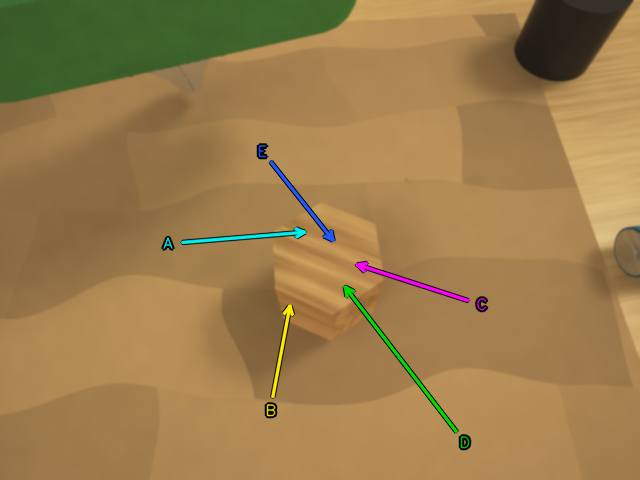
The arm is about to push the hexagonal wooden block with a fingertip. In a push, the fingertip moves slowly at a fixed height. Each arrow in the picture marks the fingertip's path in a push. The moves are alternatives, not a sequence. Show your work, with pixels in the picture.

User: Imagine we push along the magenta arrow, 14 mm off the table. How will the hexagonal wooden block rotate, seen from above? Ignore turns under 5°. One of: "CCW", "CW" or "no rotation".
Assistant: Center of mass: [326, 275]
Path: [467, 300] to [357, 264]
Looking along the push, its line passes 10 mm right of the center of mass.
Pushing on the right turns it counterclockwise.
Answer: CCW

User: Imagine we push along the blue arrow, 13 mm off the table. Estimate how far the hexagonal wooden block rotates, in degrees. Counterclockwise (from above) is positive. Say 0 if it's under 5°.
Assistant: Center of mass: [326, 275]
Path: [271, 162] to [332, 239]
Looking along the push, its line passes 12 mm left of the center of mass.
Pushing on the left turns it clockwise.
Answer: -25
